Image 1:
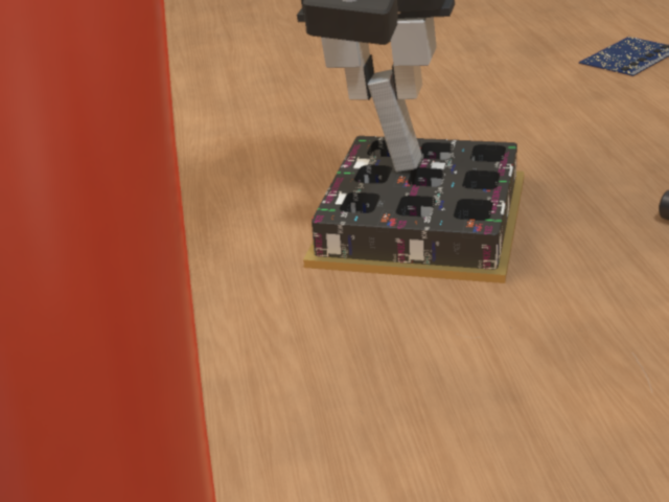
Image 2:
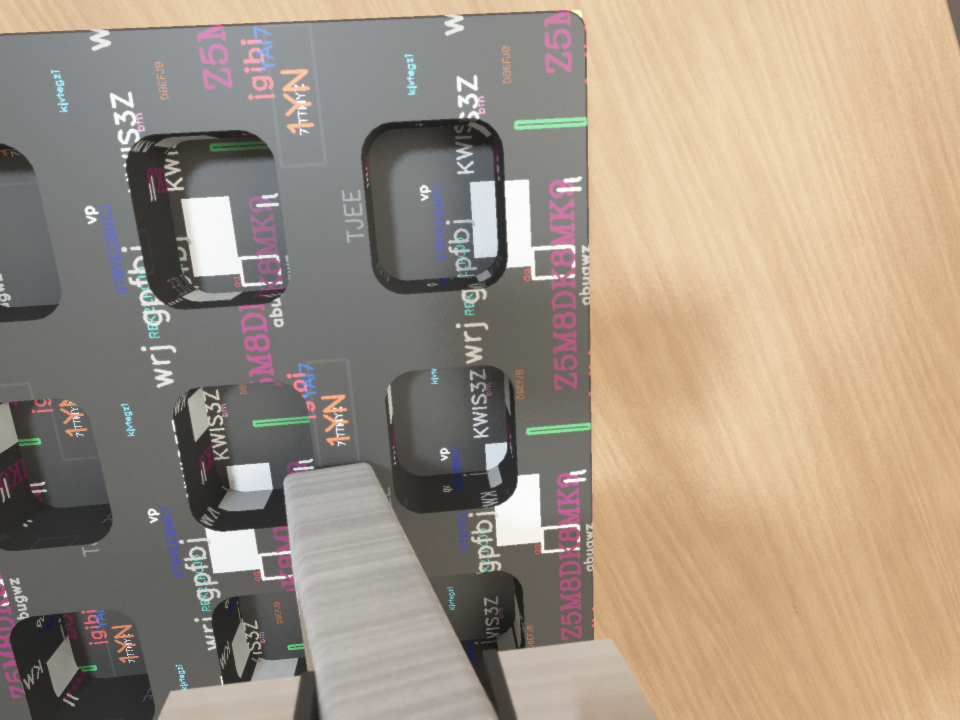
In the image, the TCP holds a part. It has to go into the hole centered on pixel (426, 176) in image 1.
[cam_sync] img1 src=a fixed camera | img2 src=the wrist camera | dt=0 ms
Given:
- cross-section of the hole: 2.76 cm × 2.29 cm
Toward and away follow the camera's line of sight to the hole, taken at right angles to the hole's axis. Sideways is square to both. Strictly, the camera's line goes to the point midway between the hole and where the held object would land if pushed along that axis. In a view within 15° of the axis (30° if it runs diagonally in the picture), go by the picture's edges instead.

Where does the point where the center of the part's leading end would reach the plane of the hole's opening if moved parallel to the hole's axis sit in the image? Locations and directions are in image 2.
[334, 510]
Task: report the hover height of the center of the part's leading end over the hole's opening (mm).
3.2
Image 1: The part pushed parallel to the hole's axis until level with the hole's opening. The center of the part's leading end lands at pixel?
[409, 168]
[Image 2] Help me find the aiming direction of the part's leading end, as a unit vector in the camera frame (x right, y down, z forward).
[-0.33, -0.22, 0.92]
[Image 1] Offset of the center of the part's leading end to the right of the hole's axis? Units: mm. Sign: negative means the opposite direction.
-11.5
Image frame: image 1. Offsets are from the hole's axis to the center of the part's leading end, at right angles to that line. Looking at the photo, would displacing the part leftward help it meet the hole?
No
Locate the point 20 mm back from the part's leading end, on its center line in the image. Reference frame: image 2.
[349, 576]
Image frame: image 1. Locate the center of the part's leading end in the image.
[409, 163]
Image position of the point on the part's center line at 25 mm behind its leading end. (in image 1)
[398, 130]
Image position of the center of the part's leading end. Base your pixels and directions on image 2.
[332, 518]
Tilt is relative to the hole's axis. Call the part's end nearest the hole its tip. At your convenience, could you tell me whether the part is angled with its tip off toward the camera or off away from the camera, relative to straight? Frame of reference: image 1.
Toward
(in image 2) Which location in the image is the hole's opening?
[248, 458]
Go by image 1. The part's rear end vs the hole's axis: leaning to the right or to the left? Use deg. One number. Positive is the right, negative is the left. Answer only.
-15
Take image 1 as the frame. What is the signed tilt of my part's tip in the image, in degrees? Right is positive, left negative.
15°
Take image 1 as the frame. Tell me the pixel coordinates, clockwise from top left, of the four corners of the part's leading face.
[402, 159], [421, 156], [416, 168], [396, 172]
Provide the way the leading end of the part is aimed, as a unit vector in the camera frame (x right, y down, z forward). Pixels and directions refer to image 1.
[0.31, 0.84, 0.44]
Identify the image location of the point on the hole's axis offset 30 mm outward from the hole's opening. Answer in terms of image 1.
[425, 135]
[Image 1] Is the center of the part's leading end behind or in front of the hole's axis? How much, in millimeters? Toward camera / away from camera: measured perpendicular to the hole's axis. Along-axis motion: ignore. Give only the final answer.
13.8 mm behind
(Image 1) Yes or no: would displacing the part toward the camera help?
Yes
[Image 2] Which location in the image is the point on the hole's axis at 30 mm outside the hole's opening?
[192, 549]
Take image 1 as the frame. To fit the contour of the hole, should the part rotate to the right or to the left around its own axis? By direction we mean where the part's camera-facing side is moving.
Right
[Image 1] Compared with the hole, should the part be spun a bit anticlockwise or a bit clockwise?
anticlockwise
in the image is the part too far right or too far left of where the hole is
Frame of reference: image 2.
too far right
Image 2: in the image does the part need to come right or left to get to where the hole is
left
